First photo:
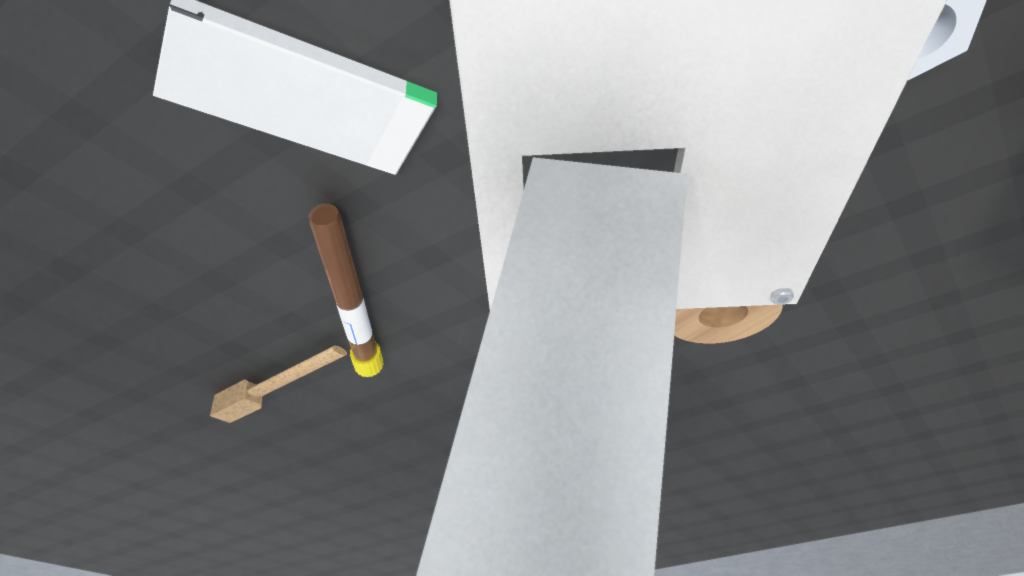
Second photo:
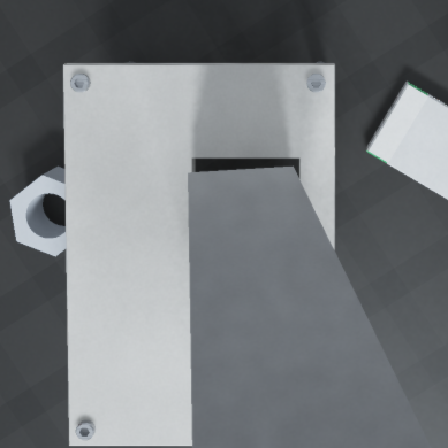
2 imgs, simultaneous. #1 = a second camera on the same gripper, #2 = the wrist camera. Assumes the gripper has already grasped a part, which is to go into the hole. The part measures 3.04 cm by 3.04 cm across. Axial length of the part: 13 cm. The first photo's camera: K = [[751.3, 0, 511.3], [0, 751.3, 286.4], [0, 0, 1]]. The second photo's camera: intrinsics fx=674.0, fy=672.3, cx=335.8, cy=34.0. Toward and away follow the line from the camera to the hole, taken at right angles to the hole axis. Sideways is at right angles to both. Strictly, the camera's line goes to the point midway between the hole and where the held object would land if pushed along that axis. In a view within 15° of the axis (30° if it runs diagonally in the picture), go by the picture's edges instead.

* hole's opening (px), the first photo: x=599, y=204
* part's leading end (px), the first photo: x=604, y=220
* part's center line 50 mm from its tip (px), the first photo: x=568, y=426
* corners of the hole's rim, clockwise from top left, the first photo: x=521, y=155, x=685, y=147, x=665, y=246, x=526, y=253
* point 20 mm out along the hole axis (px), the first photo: x=608, y=280
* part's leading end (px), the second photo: x=241, y=219
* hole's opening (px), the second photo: x=246, y=211
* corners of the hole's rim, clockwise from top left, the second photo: x=191, y=158, x=300, y=158, x=300, y=264, x=192, y=264
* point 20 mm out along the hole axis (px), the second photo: x=236, y=233
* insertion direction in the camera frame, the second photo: [0.00, -0.04, 1.00]
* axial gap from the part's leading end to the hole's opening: 4.9 mm
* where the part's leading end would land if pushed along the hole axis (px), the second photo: x=244, y=214
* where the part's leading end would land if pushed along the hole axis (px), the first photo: x=602, y=202
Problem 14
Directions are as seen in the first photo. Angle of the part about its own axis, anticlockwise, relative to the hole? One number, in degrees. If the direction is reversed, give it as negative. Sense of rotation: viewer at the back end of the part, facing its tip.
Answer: 0
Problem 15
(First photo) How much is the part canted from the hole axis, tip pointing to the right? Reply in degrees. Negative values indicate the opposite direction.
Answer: 12
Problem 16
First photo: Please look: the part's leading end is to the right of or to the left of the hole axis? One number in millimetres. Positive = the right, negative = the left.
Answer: 0.7
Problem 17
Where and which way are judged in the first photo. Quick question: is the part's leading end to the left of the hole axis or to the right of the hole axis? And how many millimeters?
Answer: right, 0.7 mm
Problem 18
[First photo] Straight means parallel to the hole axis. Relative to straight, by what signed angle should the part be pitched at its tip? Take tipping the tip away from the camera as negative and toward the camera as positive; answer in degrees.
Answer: +7°
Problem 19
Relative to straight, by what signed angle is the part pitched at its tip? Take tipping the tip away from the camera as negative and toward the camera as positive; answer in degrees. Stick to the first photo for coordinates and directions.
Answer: -7°
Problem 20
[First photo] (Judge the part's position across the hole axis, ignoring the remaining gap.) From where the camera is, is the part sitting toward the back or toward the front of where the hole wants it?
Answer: front
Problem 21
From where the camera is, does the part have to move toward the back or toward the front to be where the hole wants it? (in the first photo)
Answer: back
